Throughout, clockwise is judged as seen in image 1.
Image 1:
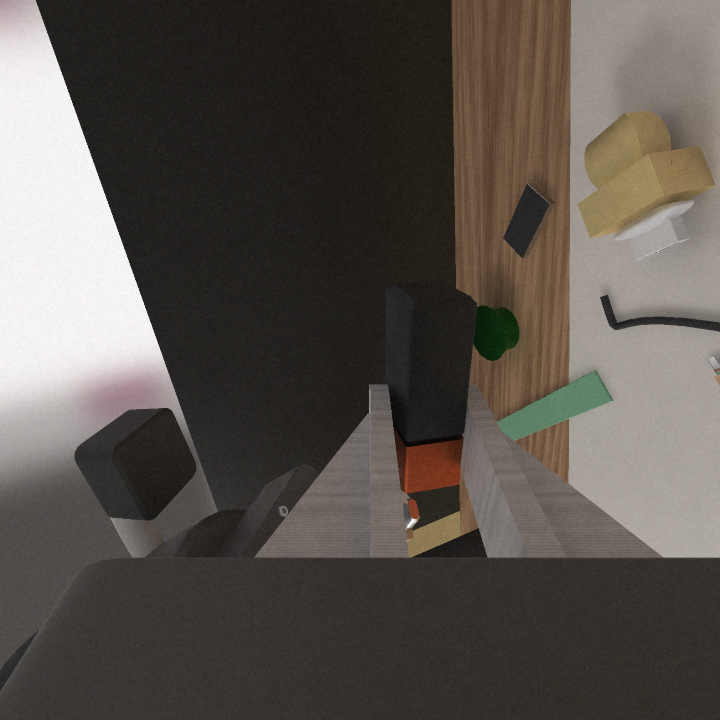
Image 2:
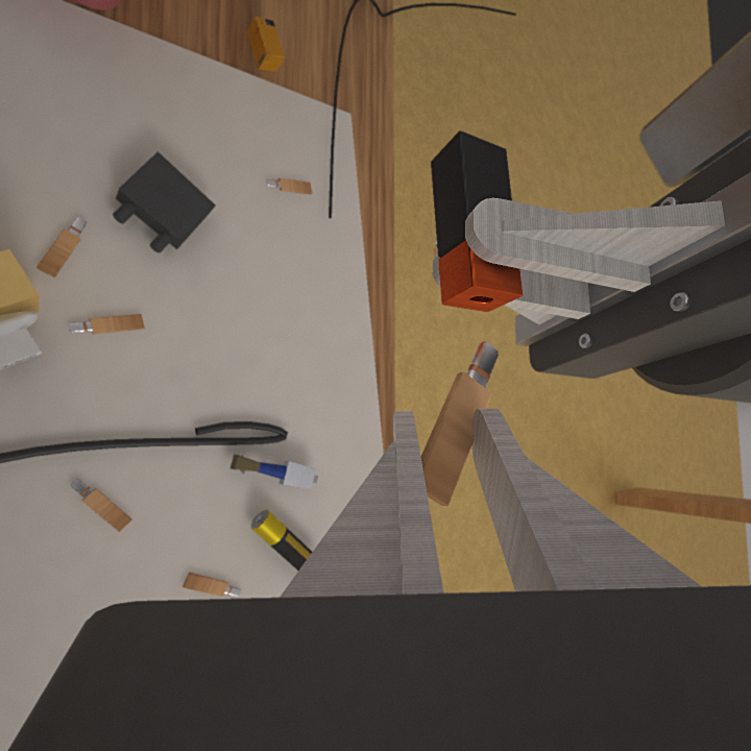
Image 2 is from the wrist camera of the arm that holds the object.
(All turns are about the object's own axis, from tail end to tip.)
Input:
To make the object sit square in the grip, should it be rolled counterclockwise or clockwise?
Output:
clockwise
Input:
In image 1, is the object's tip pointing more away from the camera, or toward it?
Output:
toward
